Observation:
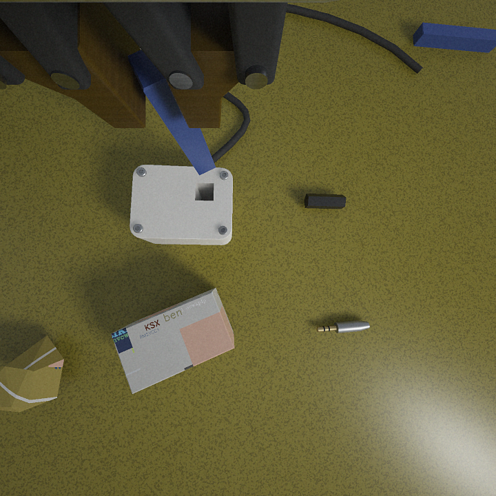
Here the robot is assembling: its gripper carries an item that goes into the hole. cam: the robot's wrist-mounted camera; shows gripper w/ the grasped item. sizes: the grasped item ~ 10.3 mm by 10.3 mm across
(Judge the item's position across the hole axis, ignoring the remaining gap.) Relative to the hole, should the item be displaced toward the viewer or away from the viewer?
Toward the viewer
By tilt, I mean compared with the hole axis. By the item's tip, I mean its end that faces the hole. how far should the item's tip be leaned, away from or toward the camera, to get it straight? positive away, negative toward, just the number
-4.6°
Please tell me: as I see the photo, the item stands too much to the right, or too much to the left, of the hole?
Too much to the right
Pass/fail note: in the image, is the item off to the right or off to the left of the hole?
Off to the right
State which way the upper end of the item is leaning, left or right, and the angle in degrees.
Left, 5.7 degrees
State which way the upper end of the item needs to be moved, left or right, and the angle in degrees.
Right, 5.7 degrees
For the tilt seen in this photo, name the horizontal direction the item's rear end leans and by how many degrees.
Left, 5.7°
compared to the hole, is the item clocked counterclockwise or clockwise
counterclockwise
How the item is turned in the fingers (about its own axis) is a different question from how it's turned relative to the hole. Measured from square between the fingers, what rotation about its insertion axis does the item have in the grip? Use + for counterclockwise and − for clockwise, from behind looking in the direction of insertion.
25.6°
